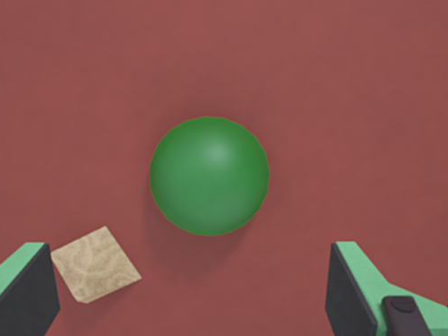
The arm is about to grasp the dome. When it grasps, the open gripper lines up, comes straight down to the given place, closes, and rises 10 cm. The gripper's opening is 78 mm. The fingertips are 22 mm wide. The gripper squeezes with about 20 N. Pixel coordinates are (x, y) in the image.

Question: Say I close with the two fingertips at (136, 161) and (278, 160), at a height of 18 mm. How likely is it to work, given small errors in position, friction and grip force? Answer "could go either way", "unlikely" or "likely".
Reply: could go either way
